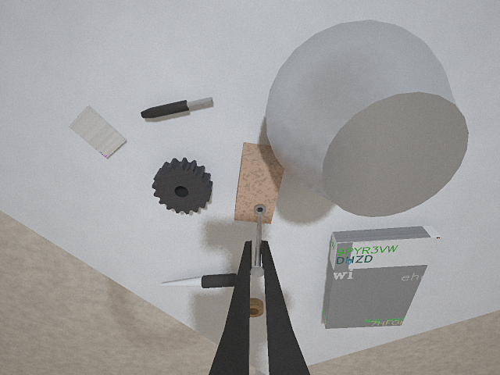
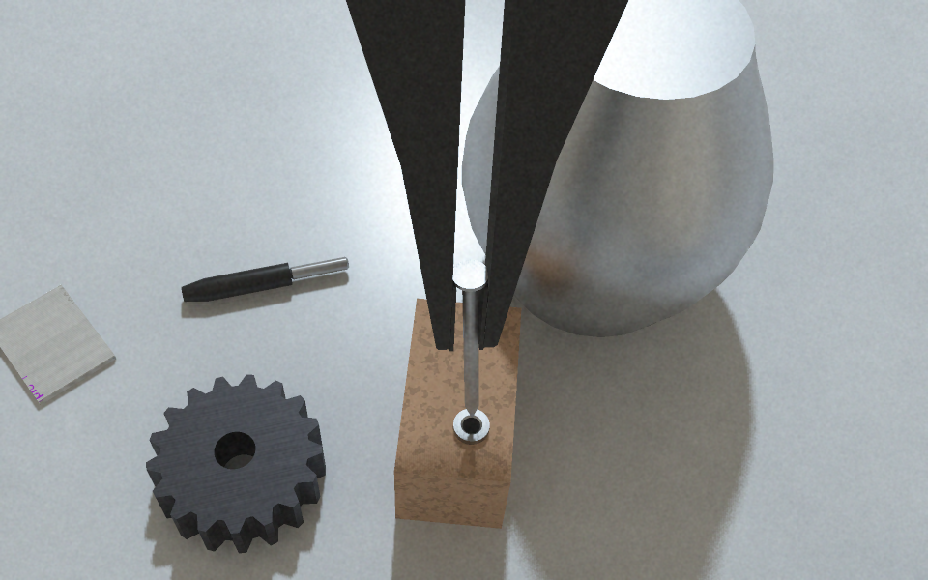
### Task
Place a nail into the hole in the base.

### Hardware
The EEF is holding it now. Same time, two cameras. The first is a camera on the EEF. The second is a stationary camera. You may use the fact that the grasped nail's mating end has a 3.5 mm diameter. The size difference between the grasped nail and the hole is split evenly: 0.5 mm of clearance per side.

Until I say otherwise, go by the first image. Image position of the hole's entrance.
(259, 210)

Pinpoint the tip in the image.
(260, 212)

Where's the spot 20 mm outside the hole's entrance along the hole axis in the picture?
(260, 229)

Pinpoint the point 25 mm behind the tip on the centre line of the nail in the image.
(259, 234)

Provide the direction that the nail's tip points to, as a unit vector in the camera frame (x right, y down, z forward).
[0.06, -0.49, 0.87]

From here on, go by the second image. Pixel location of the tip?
(472, 416)

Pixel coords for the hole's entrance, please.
(471, 424)

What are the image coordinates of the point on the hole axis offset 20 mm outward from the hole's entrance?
(475, 385)

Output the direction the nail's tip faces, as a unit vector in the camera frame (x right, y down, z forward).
[0.01, 0.62, 0.79]

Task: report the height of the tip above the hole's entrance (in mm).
3.1

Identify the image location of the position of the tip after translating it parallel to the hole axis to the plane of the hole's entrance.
(471, 421)

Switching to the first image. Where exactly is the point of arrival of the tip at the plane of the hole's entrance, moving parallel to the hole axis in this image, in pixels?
(259, 209)

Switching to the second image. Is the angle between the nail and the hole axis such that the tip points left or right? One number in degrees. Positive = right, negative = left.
4

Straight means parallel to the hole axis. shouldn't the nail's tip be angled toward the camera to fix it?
no

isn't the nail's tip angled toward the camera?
yes

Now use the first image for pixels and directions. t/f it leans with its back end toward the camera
true

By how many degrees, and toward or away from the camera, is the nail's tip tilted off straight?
4 degrees, away from the camera.
